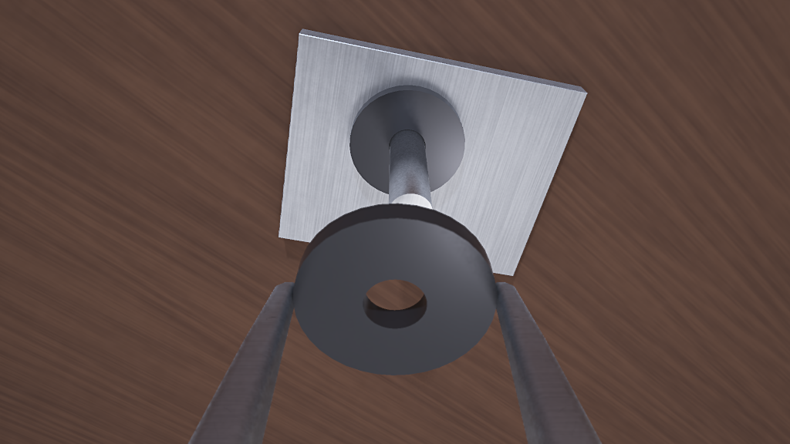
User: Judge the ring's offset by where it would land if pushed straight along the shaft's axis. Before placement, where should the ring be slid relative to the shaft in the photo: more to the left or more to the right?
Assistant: It should be slid more to the right.

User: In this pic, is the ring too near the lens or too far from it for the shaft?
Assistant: Too near
